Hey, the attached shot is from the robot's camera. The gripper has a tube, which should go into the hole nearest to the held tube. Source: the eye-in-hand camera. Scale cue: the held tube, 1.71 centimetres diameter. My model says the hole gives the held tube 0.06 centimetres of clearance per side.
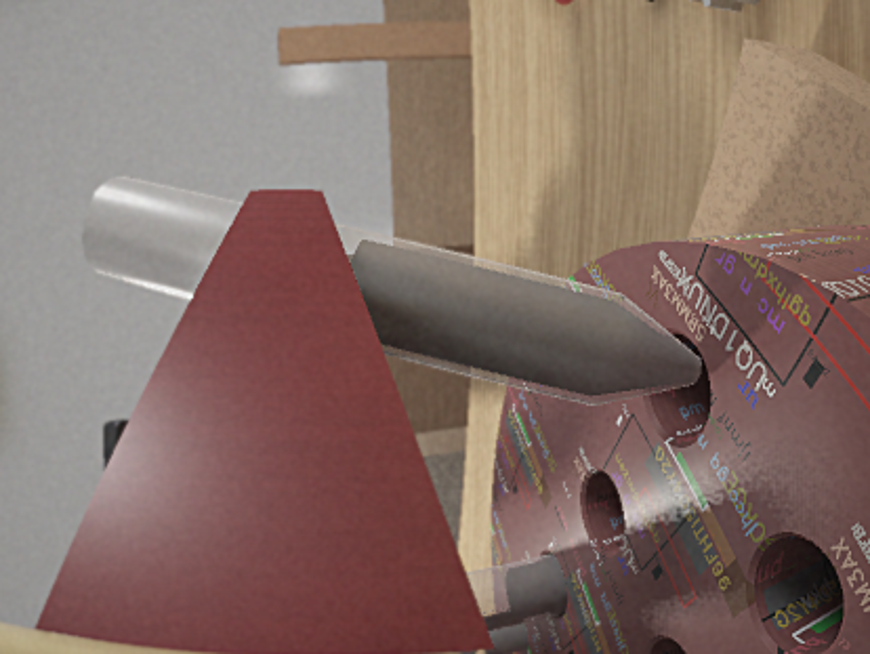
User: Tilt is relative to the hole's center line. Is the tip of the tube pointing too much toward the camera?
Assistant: Yes
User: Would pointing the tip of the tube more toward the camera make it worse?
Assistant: Yes
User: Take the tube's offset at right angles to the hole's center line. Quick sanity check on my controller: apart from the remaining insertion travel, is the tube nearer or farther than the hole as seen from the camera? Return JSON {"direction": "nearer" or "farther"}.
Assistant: {"direction": "nearer"}
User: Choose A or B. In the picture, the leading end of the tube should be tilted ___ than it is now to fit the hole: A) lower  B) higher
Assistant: B
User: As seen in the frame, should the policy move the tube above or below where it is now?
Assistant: Below
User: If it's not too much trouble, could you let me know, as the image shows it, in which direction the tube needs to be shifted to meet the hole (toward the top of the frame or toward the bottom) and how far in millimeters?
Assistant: Toward the bottom of the frame, 2 mm
